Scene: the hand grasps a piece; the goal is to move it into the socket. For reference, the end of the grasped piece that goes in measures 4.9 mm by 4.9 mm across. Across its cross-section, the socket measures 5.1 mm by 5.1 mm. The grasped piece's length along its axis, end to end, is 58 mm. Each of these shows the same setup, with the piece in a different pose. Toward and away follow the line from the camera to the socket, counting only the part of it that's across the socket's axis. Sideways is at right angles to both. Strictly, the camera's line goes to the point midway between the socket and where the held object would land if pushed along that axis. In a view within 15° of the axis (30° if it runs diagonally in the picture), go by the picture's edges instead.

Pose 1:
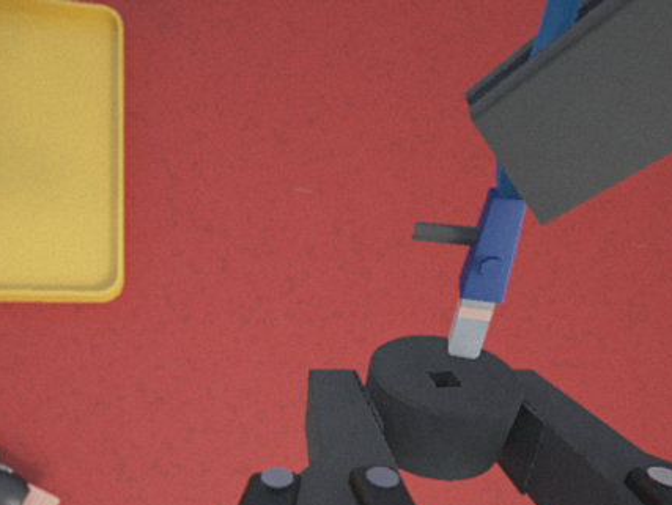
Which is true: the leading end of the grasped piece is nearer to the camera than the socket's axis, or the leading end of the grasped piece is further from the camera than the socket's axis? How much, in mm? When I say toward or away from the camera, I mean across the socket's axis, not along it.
2.1 mm nearer
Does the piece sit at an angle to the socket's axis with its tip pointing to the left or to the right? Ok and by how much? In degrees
1° right

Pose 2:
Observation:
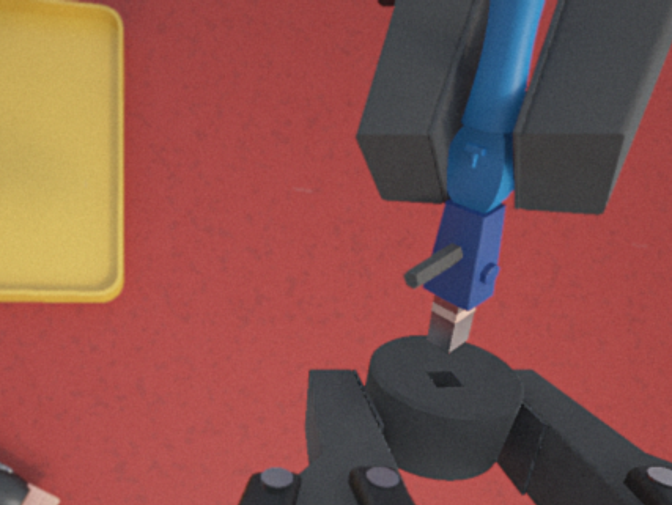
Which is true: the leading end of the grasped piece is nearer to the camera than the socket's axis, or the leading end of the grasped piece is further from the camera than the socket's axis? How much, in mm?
1.0 mm nearer
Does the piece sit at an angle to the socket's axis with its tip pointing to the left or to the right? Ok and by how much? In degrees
3° right

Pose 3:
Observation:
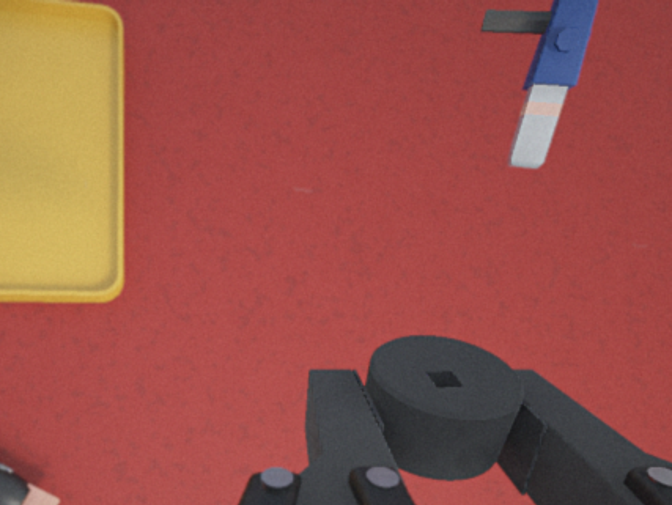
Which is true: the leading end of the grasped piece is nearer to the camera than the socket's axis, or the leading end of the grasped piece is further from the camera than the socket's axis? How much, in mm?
15.1 mm further

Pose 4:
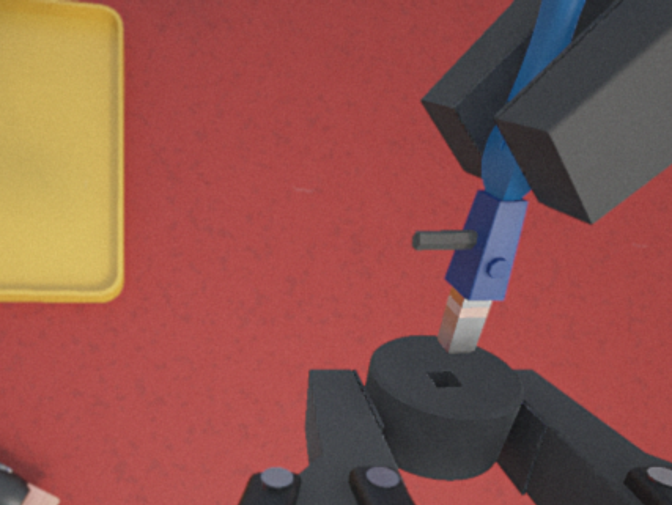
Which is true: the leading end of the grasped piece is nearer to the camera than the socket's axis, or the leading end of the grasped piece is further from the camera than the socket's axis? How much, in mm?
0.0 mm
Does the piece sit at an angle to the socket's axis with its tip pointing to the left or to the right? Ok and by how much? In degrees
0°

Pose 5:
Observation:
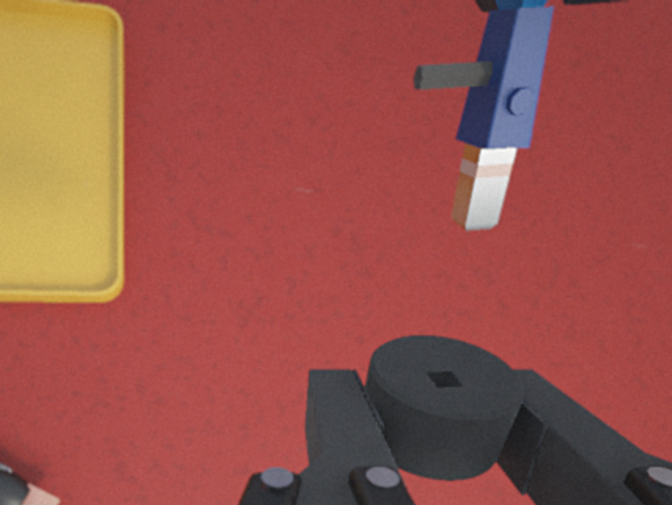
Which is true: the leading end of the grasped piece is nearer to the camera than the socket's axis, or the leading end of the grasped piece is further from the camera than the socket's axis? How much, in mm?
2.3 mm nearer
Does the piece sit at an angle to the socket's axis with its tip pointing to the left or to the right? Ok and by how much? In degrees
3° right

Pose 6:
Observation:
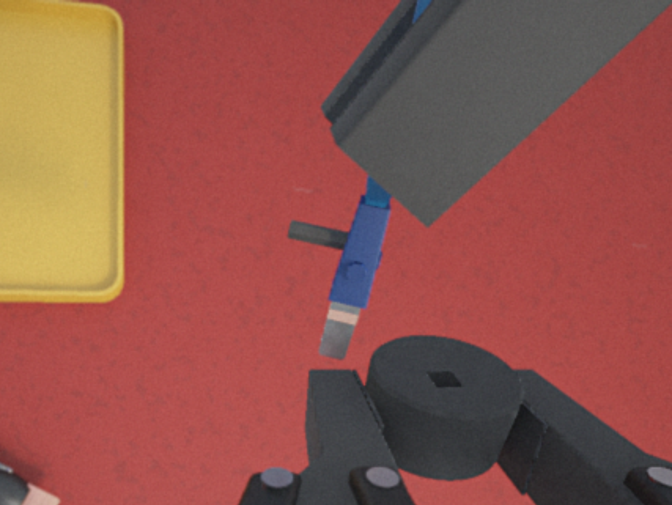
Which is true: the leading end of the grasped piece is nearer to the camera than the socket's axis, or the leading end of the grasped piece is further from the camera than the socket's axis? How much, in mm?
8.6 mm nearer
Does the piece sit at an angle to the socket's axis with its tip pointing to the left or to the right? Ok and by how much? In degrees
6° left

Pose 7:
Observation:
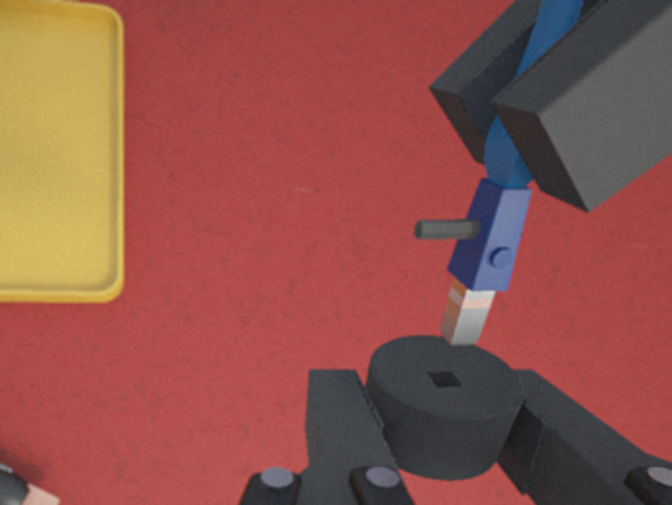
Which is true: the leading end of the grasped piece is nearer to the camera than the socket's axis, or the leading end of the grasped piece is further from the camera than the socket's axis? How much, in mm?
0.0 mm
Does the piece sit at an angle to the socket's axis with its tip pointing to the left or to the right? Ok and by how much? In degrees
0°

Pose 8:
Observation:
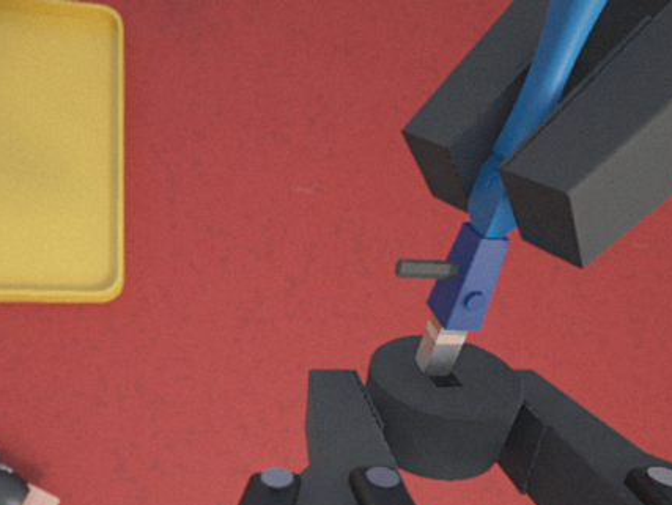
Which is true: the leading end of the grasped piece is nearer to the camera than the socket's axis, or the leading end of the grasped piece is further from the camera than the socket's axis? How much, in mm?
1.7 mm nearer
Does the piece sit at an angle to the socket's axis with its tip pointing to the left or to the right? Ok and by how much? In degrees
4° left
